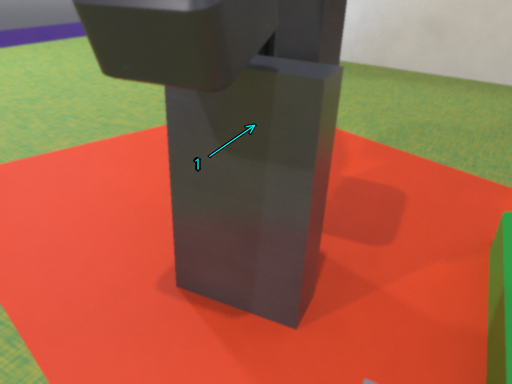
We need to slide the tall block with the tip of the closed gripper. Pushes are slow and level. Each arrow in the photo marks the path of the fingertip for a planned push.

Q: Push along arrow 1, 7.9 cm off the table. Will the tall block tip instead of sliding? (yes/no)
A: yes
